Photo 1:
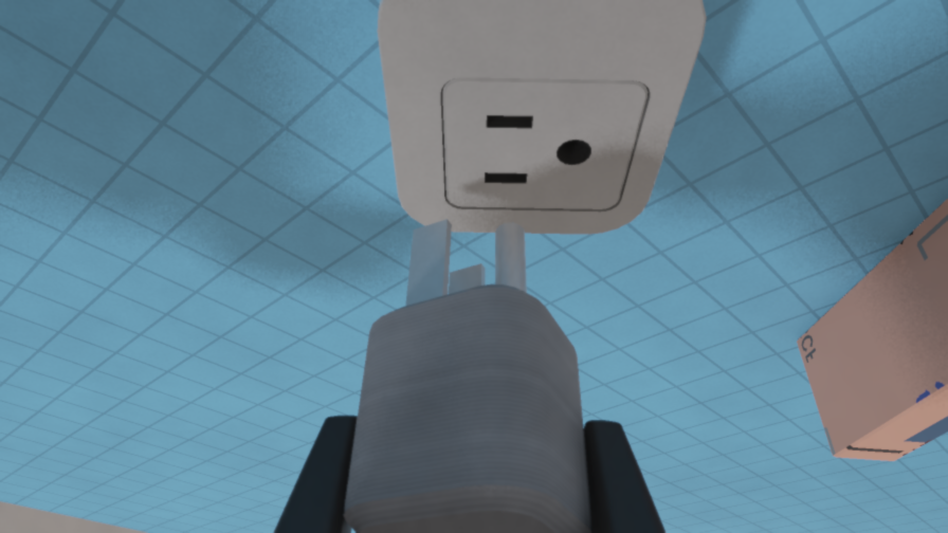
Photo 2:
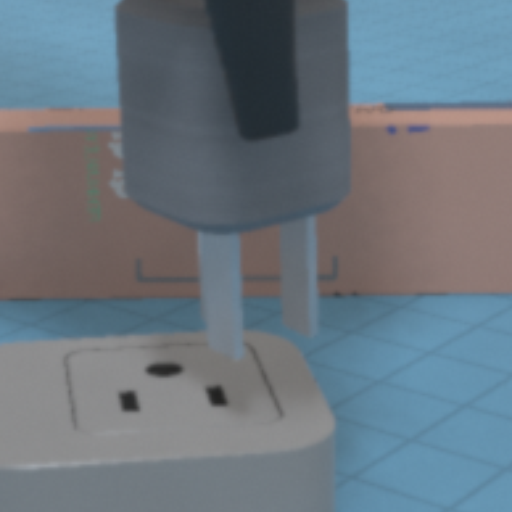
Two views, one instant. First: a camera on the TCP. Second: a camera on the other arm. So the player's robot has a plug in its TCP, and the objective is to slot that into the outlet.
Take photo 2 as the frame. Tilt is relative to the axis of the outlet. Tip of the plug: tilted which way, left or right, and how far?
2° to the right

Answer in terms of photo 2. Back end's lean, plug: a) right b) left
b

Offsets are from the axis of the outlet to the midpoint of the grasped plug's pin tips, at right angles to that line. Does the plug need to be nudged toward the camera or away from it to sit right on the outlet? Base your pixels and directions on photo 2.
Away from it

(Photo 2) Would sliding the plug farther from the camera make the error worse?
No

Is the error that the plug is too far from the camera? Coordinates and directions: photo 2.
No

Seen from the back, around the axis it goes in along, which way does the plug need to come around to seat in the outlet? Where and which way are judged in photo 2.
Clockwise

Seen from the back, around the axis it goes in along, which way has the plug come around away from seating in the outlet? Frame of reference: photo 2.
Counterclockwise

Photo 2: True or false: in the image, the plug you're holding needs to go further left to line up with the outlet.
True

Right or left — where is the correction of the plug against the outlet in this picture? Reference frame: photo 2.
Left
